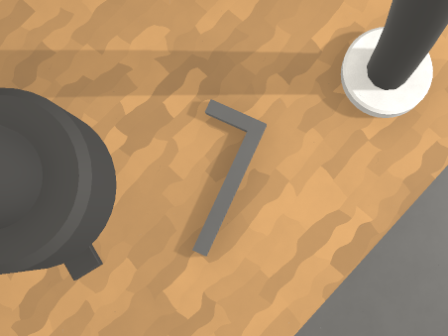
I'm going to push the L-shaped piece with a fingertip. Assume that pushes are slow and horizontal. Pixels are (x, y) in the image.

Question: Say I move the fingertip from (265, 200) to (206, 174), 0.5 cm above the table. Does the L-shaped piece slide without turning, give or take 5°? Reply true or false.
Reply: false
